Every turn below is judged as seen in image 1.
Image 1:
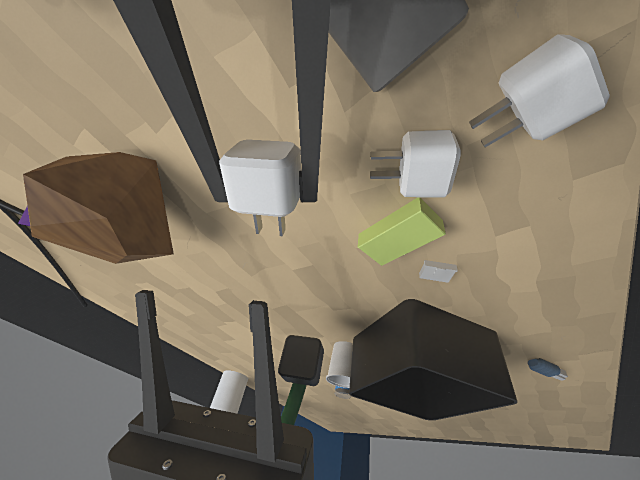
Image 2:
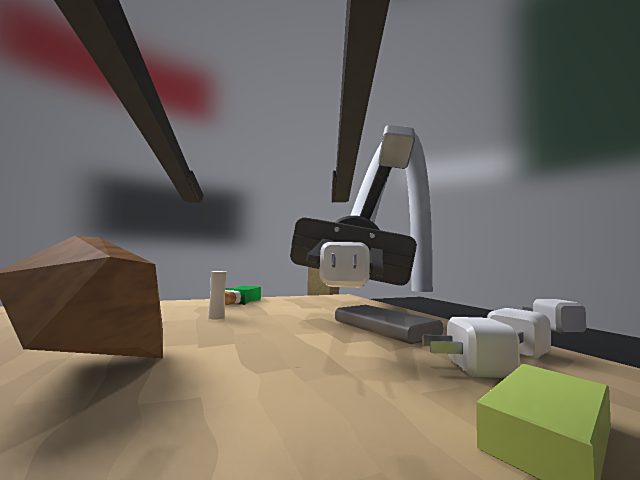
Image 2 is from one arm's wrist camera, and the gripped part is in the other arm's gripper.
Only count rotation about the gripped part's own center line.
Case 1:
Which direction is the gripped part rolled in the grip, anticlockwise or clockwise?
clockwise
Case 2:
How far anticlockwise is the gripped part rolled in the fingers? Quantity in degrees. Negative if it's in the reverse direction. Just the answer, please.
-9.7
